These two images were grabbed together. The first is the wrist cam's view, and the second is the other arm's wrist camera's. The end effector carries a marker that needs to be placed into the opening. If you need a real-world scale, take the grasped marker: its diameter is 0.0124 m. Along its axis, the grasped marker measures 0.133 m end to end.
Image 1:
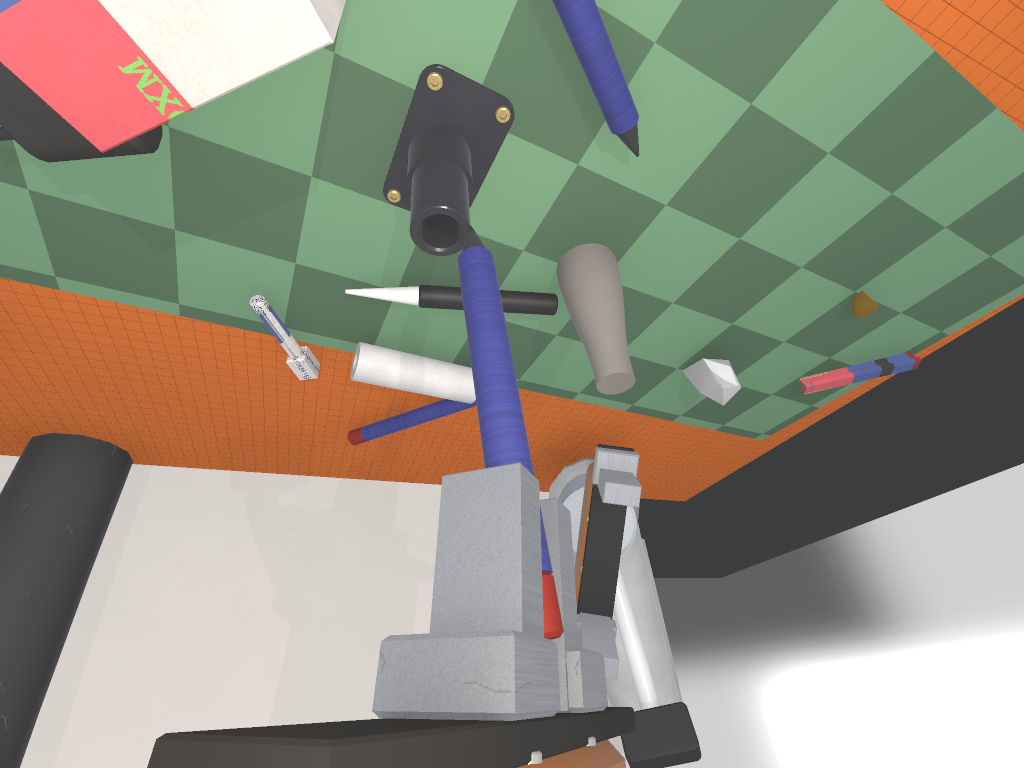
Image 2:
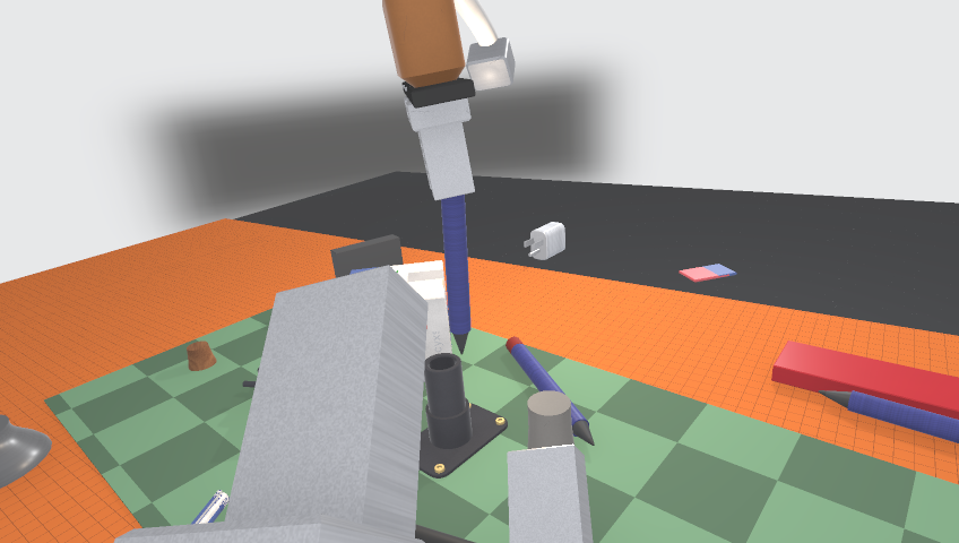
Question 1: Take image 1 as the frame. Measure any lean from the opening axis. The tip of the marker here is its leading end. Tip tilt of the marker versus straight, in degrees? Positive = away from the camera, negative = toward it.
-3°
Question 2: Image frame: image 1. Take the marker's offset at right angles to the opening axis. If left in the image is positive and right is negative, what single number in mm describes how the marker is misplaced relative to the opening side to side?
-11 mm
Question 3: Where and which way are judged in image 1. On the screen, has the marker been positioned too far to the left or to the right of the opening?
It has been positioned too far to the right.
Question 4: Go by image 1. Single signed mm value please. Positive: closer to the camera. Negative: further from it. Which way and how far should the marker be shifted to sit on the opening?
-5
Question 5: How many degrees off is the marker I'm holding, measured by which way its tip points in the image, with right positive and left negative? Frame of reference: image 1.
-4°
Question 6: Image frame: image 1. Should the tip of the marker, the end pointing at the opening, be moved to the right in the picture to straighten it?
Yes
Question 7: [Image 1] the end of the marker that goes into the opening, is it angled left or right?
left
